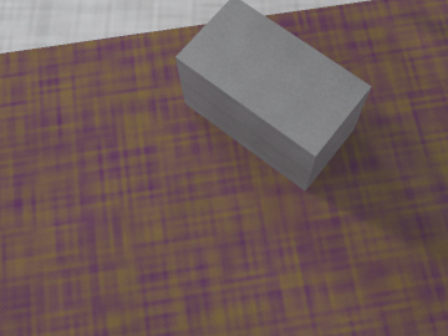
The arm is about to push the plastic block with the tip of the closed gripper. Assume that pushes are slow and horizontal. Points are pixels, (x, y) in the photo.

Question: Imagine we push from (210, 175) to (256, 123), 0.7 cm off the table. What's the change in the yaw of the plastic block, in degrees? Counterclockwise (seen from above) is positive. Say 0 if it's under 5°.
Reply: 0
